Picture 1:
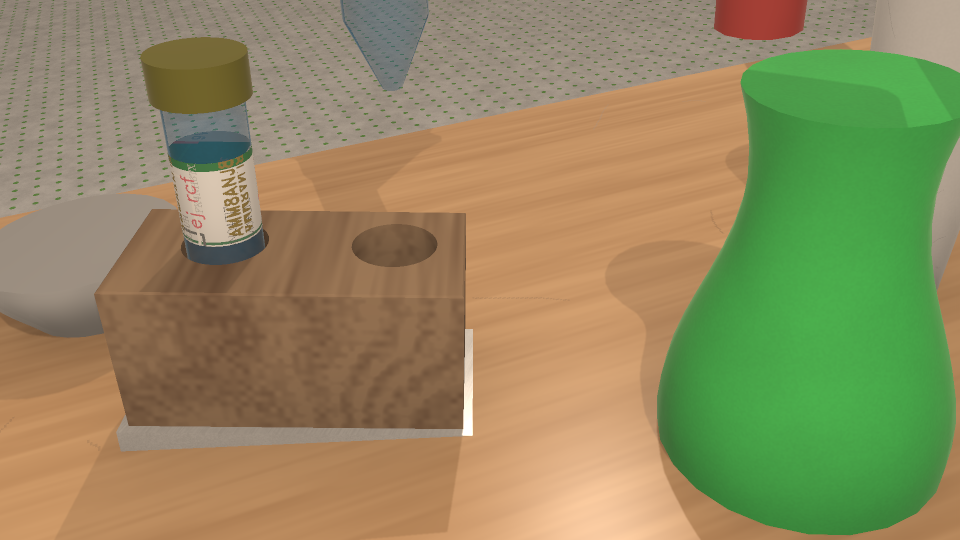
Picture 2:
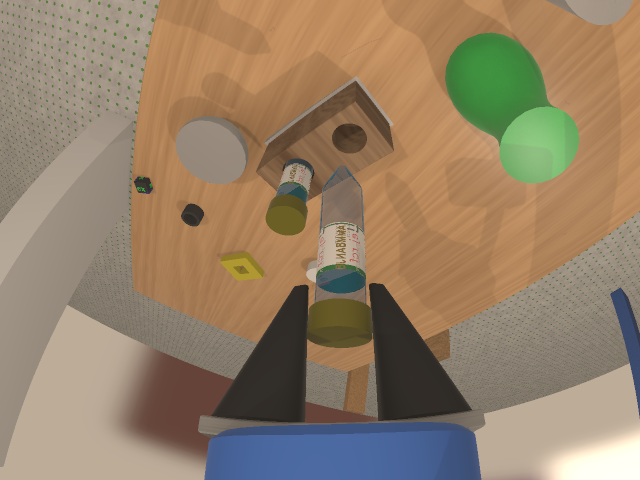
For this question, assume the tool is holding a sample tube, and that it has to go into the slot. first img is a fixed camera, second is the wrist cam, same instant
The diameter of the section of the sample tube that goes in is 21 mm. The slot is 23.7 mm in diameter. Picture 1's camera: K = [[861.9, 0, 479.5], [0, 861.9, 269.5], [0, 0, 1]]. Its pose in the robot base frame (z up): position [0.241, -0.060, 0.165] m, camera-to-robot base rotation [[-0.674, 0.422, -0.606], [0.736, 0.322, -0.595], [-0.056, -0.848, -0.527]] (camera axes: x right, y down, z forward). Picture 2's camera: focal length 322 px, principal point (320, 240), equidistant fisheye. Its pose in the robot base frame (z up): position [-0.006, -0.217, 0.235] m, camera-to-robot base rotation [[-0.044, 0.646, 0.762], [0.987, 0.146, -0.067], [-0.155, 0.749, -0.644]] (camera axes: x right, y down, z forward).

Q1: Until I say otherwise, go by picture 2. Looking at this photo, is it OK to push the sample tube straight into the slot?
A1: Not yet. Tilt the sample tube's tail end 2.7° left and 6.5° toward the camera, pivoting on its tip. Shift the sample tube 3.0 mm right and 4.3 mm away from the camera. Then guide it straight in.
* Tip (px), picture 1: (392, 86)
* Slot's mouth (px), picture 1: (394, 244)
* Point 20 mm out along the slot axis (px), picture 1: (392, 179)
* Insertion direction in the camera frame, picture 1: [-0.02, 0.85, 0.53]
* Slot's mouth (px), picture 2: (349, 138)
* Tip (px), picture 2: (342, 168)
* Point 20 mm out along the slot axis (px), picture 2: (348, 153)
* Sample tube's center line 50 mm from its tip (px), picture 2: (341, 240)
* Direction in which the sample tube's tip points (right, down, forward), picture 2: [0.05, -0.80, 0.60]
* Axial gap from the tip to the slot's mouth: 43.8 mm
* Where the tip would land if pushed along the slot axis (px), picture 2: (345, 132)
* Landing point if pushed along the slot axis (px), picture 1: (398, 235)
